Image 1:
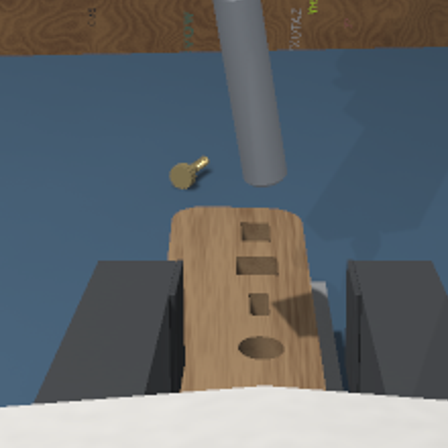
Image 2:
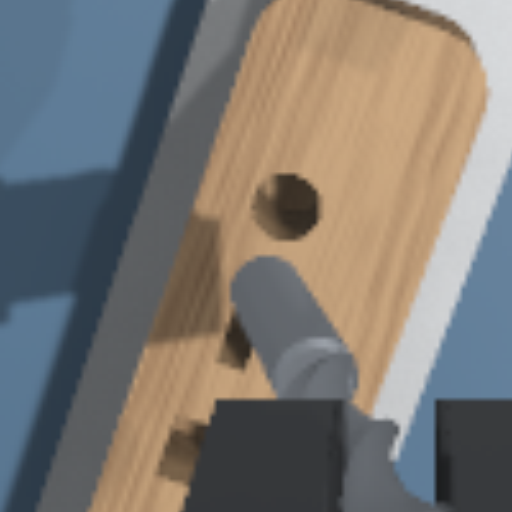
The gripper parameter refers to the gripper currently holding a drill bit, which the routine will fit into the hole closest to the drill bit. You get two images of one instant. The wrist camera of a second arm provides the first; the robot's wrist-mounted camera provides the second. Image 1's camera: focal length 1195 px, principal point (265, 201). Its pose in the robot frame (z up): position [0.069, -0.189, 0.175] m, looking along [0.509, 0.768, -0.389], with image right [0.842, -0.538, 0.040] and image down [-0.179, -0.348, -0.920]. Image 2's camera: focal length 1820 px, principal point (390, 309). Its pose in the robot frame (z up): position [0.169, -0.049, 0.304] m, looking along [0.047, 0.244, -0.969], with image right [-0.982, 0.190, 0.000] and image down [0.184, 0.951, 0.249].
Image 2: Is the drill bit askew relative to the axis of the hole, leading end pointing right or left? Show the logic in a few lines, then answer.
Leading end at (265, 289)
50 mm back along its center line: (333, 408)
If it were straight, that would be at (231, 410)
The difference has a component of 101.1 px right
At about 10.19 px/mm, that's 101.1 / 10.19 = 9.9 mm
Its rear end leans asin(9.9 / 50) = 11° that way, so its leading end points left
Final answer: Left
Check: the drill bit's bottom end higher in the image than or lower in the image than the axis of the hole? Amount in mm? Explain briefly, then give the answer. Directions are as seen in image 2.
Leading end at (265, 289), hole at (286, 207)
Gap along the axis ≈ 38.0 mm
Pushed straight in, it lands at (282, 226)
Its miss has a component of 19.1 px toward the bottom of the picture
Scale that way ≈ 6.79 px/mm
Offset = 19.1 / 6.79 = 2.8 mm
Final answer: 2.8 mm lower
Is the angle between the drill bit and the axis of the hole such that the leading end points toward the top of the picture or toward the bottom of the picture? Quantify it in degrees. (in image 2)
0°
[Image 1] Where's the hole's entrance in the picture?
(261, 347)
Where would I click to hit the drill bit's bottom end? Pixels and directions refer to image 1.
(266, 179)
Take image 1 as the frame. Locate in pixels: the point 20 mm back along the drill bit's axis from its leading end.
(251, 89)
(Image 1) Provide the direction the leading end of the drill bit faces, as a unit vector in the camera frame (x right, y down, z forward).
[0.15, 0.88, 0.45]
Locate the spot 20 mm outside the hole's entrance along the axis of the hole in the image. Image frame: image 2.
(278, 236)
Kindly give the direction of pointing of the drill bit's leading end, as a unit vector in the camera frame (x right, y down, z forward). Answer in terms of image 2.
[-0.20, -0.25, 0.95]
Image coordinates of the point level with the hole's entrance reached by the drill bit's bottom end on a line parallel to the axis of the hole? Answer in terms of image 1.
(259, 341)
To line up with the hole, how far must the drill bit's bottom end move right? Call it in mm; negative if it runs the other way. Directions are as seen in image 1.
0.6
